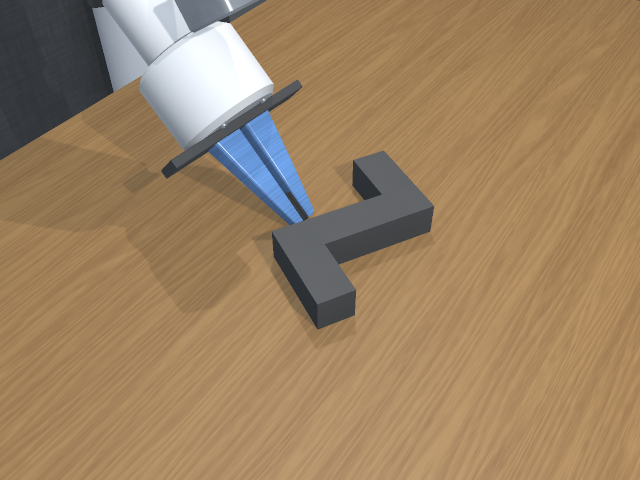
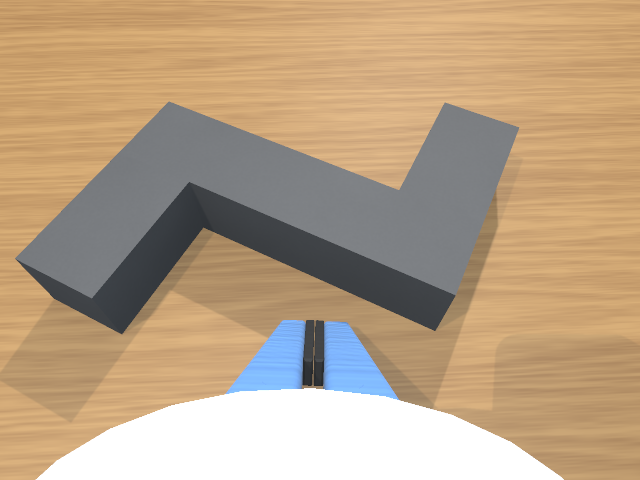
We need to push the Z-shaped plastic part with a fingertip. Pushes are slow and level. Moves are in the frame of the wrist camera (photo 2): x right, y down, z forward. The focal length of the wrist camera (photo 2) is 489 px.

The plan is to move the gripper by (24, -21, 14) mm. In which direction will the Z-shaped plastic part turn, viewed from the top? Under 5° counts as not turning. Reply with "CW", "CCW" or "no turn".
CCW
